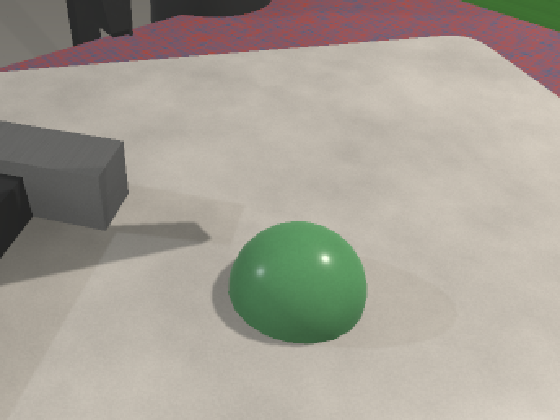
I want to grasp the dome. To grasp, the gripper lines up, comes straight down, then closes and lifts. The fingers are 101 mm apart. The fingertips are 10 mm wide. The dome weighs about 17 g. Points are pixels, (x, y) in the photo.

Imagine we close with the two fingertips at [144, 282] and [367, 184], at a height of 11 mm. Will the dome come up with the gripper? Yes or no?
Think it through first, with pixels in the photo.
Way in: clear.
The fingers overlap it by 6 mm from their tips.
They meet a corner or a slope.
That's too steep for friction to hold.
Answer: No
